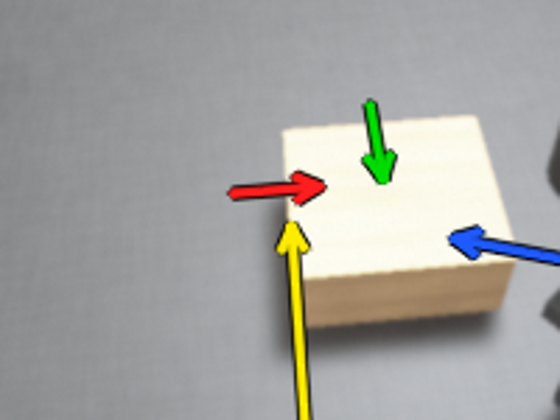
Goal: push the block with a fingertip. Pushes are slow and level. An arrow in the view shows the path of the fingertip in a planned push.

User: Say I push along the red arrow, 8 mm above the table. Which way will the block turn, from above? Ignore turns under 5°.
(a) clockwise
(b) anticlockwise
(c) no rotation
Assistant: a

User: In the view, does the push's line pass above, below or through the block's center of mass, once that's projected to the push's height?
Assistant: Above it

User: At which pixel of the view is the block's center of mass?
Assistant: [390, 218]

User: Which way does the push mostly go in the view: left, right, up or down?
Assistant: right

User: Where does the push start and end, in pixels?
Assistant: From [233, 193] to [319, 186]
